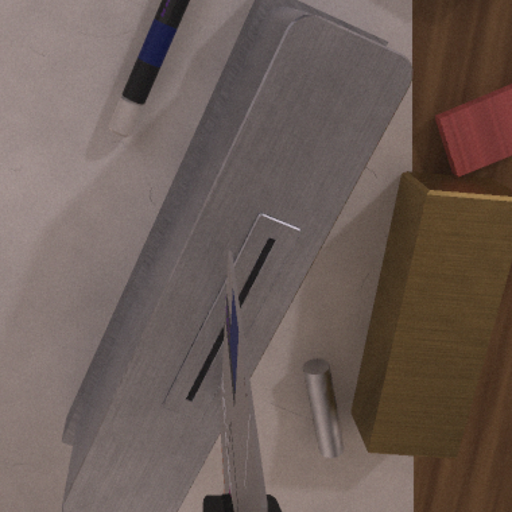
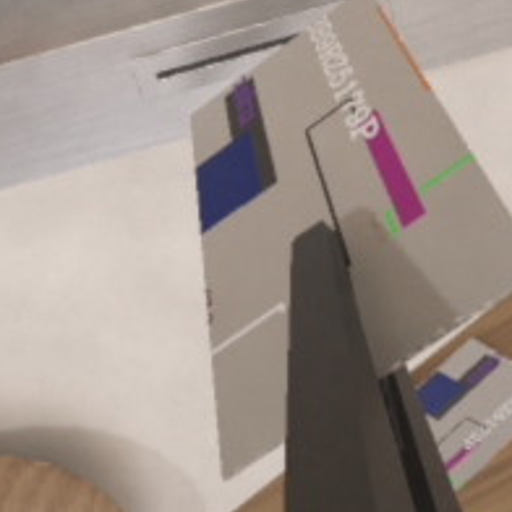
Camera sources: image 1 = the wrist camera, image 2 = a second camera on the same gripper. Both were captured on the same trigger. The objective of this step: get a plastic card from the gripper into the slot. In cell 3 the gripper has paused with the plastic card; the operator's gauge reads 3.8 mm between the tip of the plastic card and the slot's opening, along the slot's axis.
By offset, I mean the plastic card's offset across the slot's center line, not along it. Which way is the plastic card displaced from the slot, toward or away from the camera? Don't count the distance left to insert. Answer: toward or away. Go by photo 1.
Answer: away

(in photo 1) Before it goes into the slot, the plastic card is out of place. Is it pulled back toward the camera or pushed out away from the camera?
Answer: Pushed out

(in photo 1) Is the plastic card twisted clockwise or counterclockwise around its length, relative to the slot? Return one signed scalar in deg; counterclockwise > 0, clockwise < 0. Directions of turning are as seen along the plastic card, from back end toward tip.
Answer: +22

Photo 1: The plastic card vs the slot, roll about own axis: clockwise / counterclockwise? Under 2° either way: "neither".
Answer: counterclockwise

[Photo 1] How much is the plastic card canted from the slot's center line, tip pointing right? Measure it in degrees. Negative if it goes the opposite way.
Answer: +3

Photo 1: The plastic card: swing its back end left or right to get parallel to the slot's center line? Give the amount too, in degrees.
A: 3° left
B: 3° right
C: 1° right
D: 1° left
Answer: B

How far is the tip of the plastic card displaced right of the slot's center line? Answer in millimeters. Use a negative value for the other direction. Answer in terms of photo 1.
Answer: -1.8

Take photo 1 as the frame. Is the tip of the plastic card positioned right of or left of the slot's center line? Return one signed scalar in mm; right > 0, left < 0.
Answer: -1.8

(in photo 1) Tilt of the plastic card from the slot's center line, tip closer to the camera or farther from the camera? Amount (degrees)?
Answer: closer, 1°
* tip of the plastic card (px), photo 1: [225, 339]
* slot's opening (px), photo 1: [229, 323]
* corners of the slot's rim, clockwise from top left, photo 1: [268, 239], [275, 241], [192, 400], [186, 398]
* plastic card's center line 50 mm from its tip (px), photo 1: [237, 472]
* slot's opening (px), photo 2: [263, 47]
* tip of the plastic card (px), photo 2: [277, 51]
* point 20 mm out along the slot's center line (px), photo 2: [272, 91]
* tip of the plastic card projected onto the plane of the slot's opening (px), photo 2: [275, 43]
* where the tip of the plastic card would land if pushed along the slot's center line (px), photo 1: [224, 332]
